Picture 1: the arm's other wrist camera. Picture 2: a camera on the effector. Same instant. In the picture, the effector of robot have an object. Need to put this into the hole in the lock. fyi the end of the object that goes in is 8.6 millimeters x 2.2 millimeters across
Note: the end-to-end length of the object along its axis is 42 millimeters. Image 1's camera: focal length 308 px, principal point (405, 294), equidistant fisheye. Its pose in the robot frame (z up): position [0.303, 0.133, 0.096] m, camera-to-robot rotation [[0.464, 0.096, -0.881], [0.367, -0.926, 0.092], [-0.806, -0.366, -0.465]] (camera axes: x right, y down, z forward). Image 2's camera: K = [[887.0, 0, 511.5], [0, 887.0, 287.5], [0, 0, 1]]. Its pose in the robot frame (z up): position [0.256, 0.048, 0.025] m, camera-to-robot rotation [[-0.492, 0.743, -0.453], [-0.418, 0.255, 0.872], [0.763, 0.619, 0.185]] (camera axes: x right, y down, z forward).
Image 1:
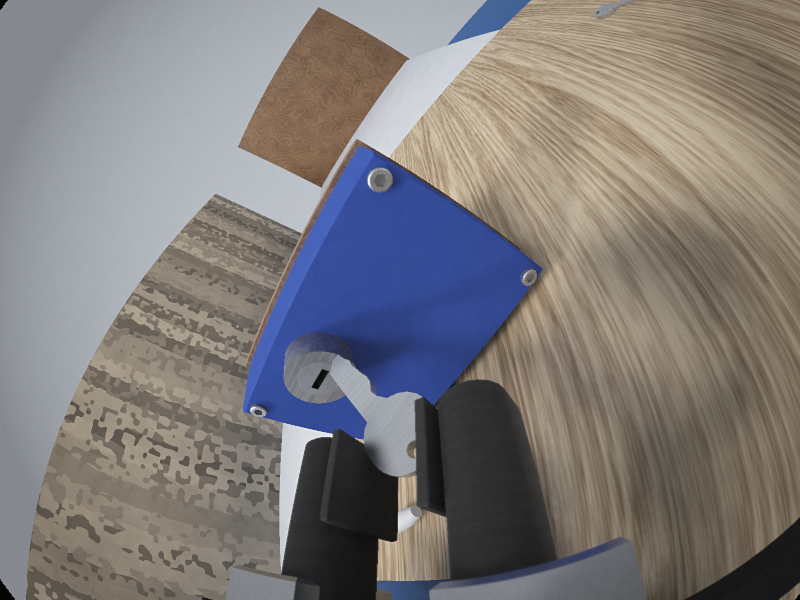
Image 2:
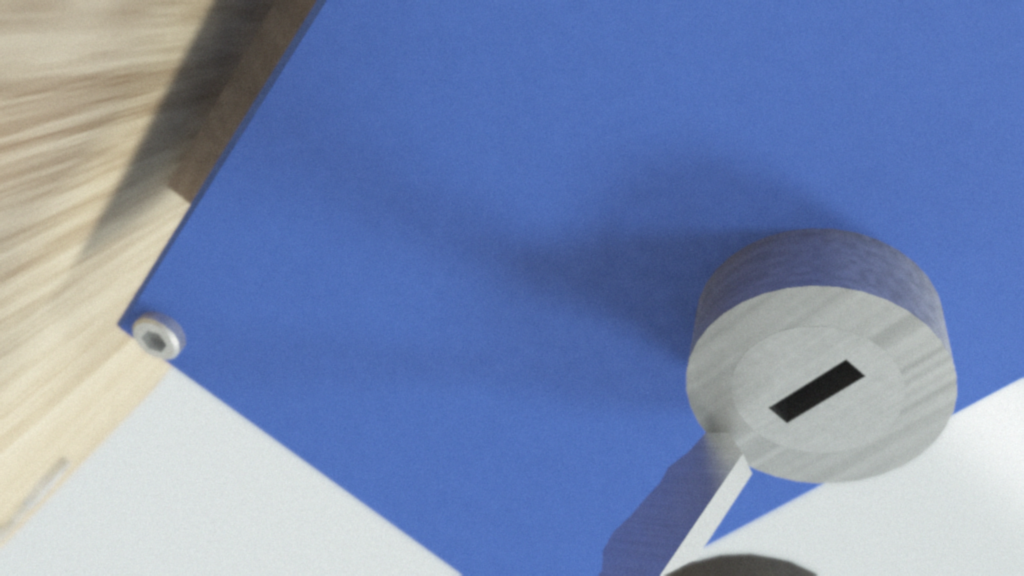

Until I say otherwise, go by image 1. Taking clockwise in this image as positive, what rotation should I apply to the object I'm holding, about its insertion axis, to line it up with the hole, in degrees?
-21°

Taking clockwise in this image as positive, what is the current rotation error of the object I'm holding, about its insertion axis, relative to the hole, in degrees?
+21°

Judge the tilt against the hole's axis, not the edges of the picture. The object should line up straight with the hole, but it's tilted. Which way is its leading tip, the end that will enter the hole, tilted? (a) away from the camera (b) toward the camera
a

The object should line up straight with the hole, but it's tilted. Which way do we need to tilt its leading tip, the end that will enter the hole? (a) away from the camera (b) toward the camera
b

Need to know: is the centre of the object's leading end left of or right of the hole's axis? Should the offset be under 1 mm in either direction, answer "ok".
right

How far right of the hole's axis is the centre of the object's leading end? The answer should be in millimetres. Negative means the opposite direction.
5.9

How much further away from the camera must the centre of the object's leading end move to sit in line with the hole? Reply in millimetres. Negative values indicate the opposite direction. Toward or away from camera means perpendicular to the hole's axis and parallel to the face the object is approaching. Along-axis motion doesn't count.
8.5

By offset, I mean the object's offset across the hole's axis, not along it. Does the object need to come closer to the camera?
No.
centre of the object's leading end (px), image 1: (337, 359)
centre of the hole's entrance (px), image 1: (319, 379)
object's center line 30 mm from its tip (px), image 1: (395, 425)
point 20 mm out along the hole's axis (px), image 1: (324, 431)
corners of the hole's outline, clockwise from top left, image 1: (322, 368), (329, 371), (318, 389), (311, 387)
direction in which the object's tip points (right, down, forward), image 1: [-0.58, -0.35, 0.73]
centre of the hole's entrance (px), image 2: (815, 392)
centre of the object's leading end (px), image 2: (721, 442)
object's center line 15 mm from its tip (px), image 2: (643, 551)
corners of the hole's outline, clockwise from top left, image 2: (767, 407), (846, 358), (865, 375), (786, 423)
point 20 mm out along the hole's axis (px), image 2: (818, 574)
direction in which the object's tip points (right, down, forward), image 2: [0.59, -0.50, 0.64]
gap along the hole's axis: 0.7 mm
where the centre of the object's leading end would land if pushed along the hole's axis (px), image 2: (721, 437)
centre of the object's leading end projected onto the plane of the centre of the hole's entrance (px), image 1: (337, 357)

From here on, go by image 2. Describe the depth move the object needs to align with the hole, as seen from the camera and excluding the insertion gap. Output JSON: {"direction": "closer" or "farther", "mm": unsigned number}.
{"direction": "closer", "mm": 6.5}

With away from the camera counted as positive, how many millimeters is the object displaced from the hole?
6.5 mm
